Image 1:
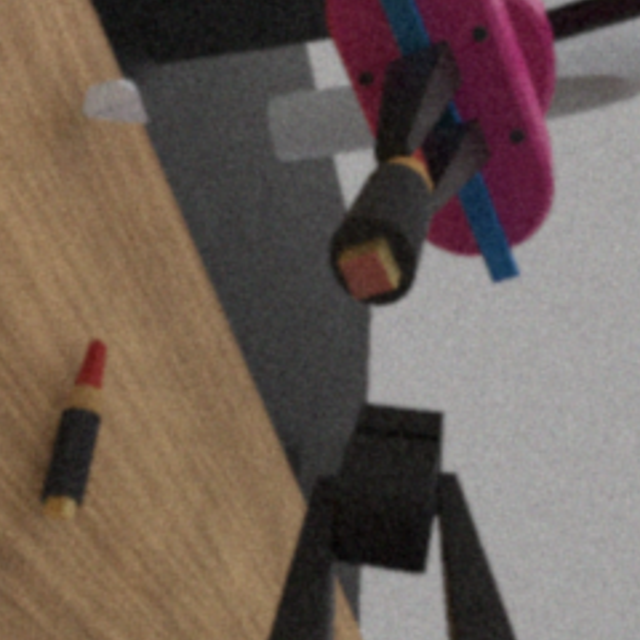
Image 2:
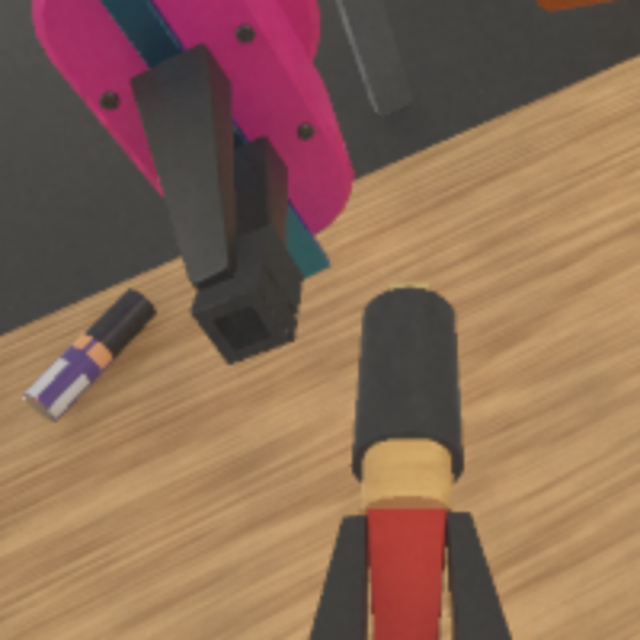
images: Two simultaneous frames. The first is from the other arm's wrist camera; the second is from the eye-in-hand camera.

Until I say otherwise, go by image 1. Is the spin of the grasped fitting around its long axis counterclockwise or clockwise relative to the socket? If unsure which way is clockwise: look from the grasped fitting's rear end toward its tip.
clockwise
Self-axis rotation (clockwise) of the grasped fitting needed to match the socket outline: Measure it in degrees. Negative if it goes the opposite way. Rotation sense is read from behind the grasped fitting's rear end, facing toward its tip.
-23
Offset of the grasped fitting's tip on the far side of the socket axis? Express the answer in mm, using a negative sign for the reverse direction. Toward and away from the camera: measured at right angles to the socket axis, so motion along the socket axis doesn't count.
-29.2
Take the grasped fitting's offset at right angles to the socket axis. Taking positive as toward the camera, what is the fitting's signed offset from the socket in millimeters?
+29.2 mm
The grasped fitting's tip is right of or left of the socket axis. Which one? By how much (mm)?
left, 14.8 mm
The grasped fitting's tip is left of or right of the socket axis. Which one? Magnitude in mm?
left, 14.8 mm
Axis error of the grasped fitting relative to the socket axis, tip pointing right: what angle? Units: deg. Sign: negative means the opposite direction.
1
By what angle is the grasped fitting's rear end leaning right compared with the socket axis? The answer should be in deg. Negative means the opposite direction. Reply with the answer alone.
-1
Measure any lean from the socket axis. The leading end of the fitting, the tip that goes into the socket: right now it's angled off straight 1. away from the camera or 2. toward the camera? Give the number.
2
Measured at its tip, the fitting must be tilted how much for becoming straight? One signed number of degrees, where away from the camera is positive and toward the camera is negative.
+3°
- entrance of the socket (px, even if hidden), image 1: (402, 439)
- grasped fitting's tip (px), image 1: (366, 275)
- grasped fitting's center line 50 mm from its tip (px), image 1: (404, 185)
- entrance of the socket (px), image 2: (242, 328)
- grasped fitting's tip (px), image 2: (409, 298)
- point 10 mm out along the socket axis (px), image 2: (234, 363)
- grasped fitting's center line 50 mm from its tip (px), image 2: (407, 525)
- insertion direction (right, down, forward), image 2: [-0.04, -0.52, 0.85]
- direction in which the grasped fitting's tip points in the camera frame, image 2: [-0.01, -0.56, 0.83]
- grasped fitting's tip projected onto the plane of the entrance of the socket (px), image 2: (409, 296)
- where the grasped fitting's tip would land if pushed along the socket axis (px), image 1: (366, 277)
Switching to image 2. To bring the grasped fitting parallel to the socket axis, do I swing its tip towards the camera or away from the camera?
away
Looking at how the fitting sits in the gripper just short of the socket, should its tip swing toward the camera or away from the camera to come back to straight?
Its tip should swing 3° away from the camera.
